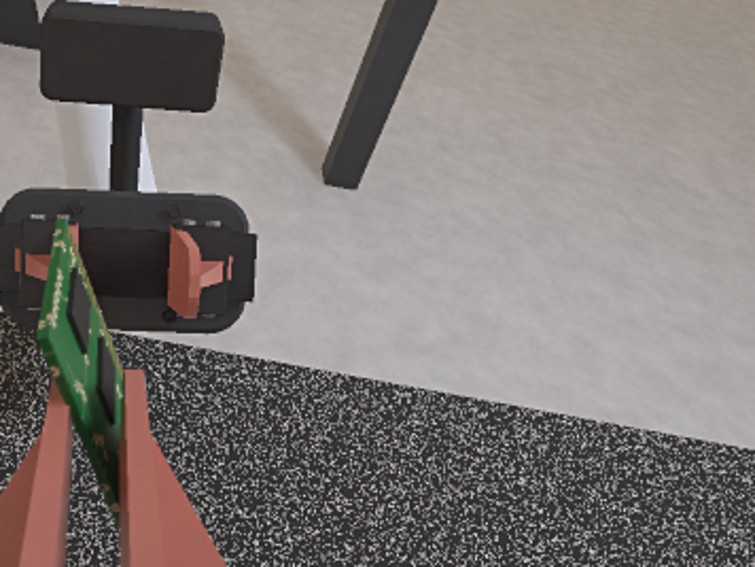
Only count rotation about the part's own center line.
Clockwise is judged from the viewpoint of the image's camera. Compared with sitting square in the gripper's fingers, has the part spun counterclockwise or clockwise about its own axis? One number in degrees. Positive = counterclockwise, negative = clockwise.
19
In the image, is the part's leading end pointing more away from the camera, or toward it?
Away
